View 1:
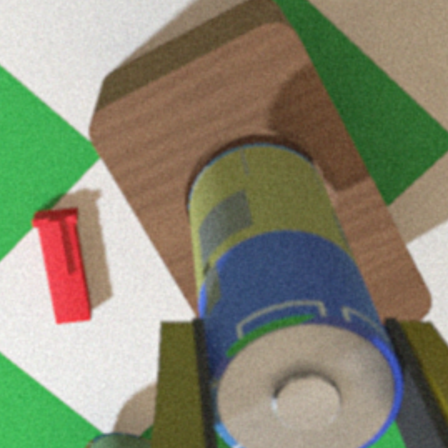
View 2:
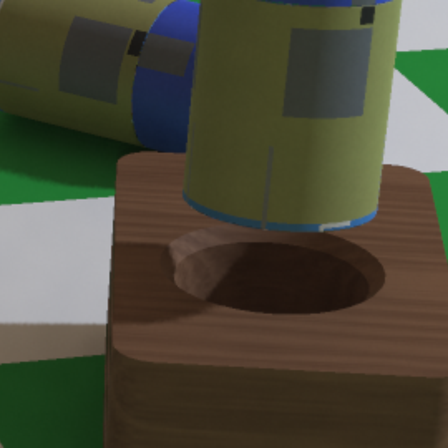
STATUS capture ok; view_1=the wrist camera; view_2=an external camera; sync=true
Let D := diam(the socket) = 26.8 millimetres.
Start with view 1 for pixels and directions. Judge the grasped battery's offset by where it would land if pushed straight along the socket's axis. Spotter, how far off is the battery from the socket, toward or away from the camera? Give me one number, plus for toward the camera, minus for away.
+4.1 mm
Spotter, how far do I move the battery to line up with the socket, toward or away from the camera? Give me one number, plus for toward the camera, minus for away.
-4.1 mm
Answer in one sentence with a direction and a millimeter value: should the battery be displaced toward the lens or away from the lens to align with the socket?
It should be displaced 4.1 mm away from the lens.
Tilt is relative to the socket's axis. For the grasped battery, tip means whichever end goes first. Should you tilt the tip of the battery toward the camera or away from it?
away
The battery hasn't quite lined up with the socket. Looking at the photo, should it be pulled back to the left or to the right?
It should be pulled back to the right.
